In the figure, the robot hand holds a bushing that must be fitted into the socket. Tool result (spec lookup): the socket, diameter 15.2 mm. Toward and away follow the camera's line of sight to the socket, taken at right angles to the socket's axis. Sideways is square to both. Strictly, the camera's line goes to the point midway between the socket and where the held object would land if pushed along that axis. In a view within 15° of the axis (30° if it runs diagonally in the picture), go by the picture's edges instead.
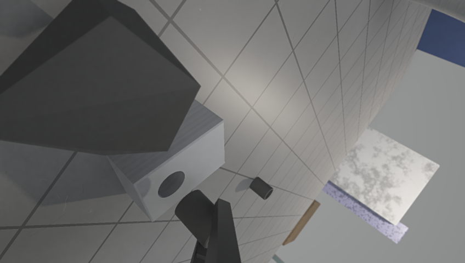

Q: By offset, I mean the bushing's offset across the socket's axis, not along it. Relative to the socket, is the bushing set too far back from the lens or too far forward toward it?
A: Too far back from the lens, 2 mm.
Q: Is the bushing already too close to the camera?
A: No
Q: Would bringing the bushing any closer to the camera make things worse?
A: No
